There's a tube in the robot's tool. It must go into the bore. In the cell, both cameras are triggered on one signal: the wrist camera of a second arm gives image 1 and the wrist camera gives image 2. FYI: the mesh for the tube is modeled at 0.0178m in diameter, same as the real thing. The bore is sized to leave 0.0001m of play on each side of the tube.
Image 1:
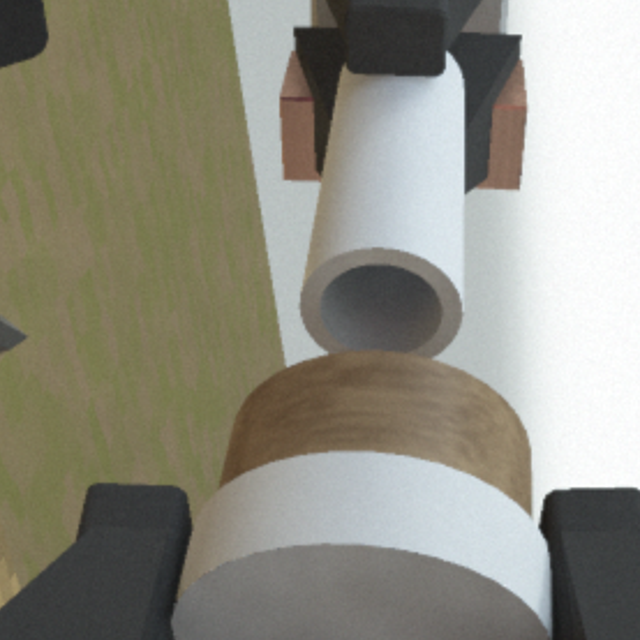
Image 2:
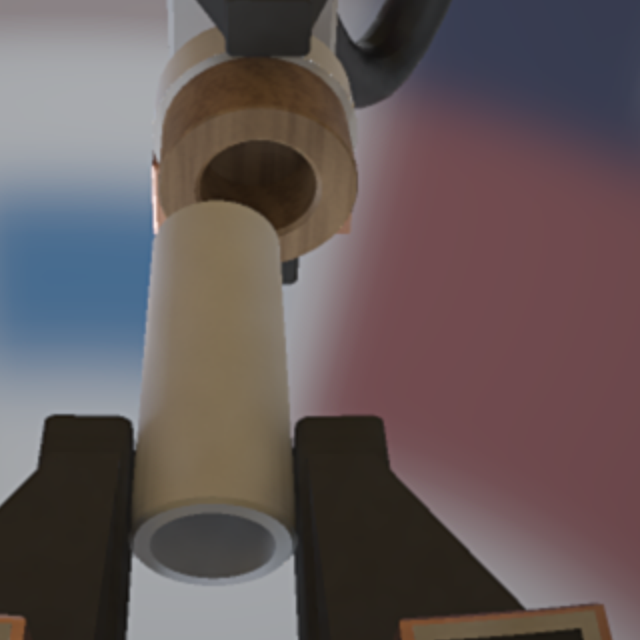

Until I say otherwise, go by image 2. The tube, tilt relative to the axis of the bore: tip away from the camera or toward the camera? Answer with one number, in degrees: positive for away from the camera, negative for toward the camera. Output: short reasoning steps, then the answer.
If it were straight, the tube would be seen about 41° from end-on
It's seen about 41° from end-on
Its back end leans 41 - 41 = 0°
So: 0
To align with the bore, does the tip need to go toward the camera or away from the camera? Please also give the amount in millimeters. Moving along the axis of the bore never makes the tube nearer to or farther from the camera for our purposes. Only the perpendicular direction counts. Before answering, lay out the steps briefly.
Image 2: tip at (216, 251), bore at (258, 191)
Image 1: tip at (380, 311), bore at (380, 456)
Let g be the gap along the axis, d the offset away from image 2's camera, and s the offset to the right in image 2
s ≈ -6.4 mm
In image 2 it looks 8.0 mm out along the axis: 0.61 g + 0.79 d + 0.03 s = 8.0
In image 1 it looks -1.5 mm across the axis (right is positive): 1.0 d + 0.01 s = -1.5
Solving: g = 15.3 mm, d = -1.4 mm
So: Away, 1.4 mm
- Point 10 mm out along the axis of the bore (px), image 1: (387, 387)
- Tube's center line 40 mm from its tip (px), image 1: (398, 116)
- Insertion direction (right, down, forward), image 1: [-0.11, 0.59, -0.80]
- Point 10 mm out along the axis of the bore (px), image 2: (260, 233)
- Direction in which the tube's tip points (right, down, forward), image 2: [0.03, -0.60, 0.80]
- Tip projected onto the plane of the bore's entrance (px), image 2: (216, 185)
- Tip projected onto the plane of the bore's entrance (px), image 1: (369, 413)
